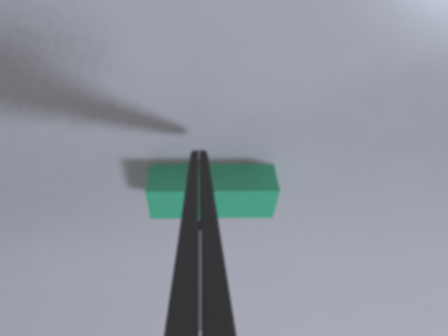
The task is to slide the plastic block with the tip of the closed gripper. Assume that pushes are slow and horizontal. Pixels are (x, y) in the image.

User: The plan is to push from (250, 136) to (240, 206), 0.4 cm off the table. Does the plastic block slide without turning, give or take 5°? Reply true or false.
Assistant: false
